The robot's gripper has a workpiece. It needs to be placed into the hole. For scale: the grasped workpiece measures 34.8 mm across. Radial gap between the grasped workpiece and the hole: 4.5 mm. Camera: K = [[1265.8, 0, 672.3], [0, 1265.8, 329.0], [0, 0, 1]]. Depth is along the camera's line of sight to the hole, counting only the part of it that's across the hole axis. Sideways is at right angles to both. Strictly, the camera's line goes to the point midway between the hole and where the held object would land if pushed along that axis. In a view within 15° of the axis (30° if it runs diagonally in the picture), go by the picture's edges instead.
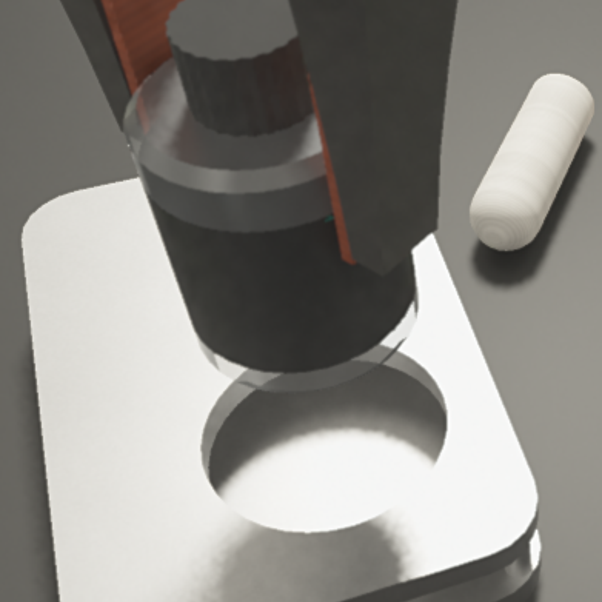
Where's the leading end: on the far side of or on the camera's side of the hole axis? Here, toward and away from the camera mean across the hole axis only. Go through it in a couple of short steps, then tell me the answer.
Leading end at [310, 316], hole at [326, 428]
Gap along the axis ≈ 33.1 mm
Pushed straight in, it lands at [341, 441]
Its miss has a component of 16.2 px towards the camera
Scale that way ≈ 4.32 px/mm
Offset = 16.2 / 4.32 = 3.7 mm
So: camera's side

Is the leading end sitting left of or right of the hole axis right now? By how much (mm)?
right, 2.1 mm
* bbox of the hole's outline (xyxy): [200, 338, 447, 531]
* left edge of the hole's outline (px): [201, 460]
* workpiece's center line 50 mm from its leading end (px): [246, 57]
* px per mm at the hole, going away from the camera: 4.3
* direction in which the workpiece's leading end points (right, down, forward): [-0.04, 0.67, 0.74]
